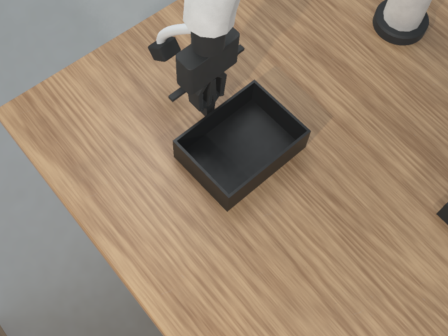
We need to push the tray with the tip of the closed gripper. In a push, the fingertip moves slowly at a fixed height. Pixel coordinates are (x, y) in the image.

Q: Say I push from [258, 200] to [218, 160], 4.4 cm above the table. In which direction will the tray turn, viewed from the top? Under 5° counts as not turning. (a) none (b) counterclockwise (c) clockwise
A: c
